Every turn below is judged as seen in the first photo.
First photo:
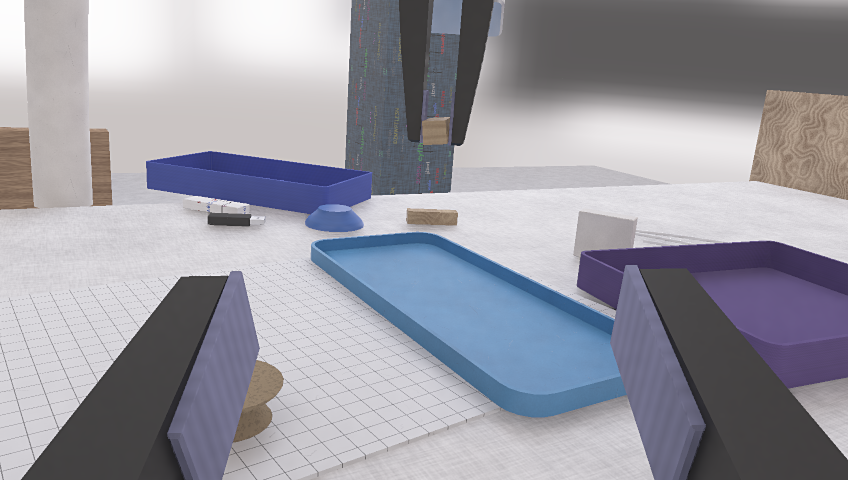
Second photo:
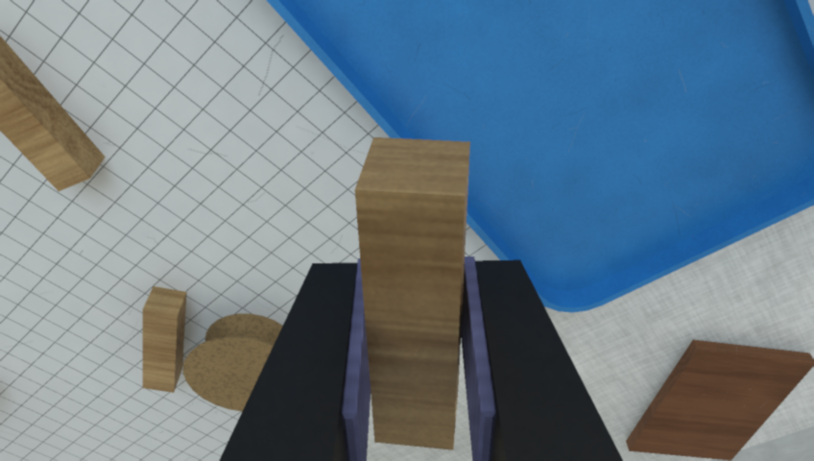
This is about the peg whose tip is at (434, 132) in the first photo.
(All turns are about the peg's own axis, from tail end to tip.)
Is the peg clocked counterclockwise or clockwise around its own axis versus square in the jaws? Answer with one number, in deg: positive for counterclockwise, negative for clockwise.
7

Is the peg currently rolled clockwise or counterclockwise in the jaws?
counterclockwise
